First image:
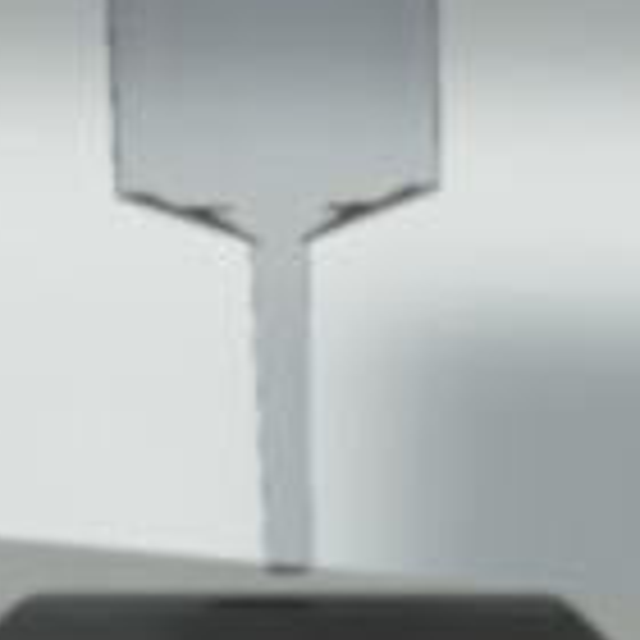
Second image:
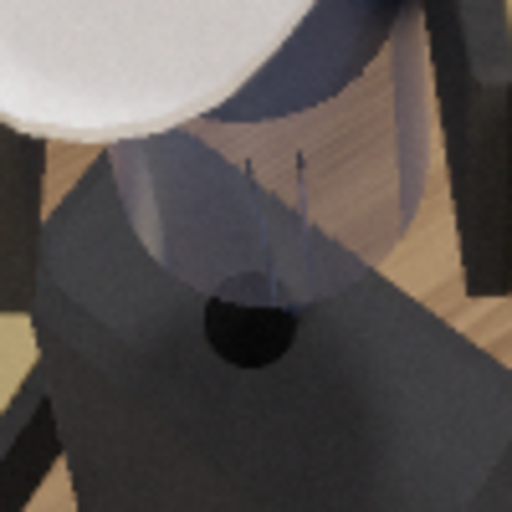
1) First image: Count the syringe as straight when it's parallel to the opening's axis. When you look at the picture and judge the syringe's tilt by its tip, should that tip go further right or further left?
The tip should go further left.

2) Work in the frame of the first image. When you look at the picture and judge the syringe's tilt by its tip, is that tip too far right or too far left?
The tip is too far right.

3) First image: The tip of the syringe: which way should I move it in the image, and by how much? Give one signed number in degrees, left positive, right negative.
1.6°

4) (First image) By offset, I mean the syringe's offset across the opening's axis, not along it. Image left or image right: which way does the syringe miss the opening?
Image right

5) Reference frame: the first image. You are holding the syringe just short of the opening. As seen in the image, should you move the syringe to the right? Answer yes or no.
No

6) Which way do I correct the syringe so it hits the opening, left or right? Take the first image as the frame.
left

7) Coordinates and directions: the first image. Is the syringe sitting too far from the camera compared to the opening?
Yes

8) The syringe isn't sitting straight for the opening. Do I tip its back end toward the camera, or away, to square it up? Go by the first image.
Away

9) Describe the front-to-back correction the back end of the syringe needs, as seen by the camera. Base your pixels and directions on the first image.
Leaning away from the camera
